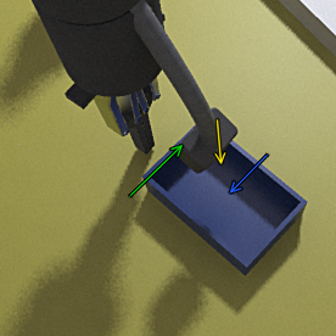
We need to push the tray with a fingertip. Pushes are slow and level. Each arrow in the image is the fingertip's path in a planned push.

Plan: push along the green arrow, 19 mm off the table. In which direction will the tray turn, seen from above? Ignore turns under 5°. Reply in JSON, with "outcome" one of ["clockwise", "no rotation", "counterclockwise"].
{"outcome": "clockwise"}
